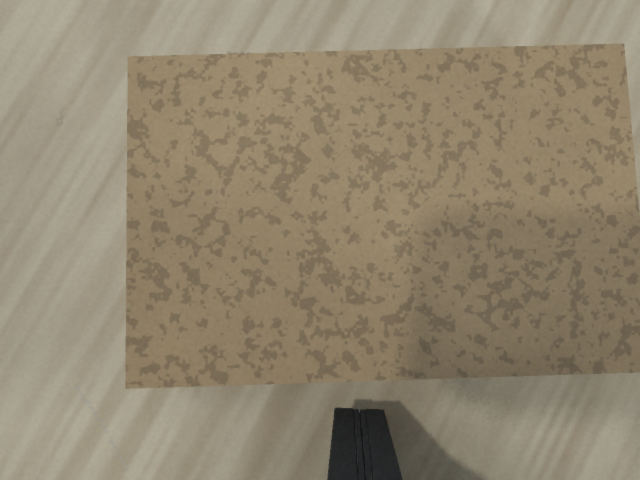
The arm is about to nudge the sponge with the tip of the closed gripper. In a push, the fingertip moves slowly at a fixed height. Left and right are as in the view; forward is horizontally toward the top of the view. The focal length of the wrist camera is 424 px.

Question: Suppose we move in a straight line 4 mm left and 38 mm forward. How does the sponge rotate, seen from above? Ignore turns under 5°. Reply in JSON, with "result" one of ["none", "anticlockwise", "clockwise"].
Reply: {"result": "clockwise"}

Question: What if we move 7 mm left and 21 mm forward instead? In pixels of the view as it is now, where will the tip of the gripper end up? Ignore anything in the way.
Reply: (324, 336)

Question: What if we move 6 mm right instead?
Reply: (382, 433)
